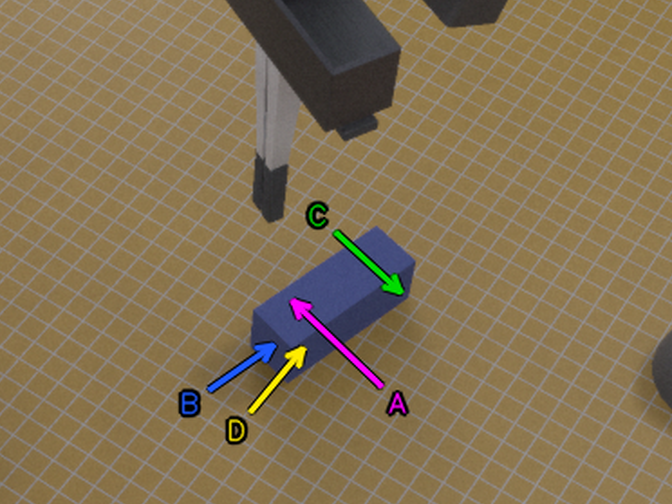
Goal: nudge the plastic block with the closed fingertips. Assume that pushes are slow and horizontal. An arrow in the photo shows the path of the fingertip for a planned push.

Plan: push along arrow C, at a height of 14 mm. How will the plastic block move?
It slides, and turns clockwise by about 40° (seen from above).
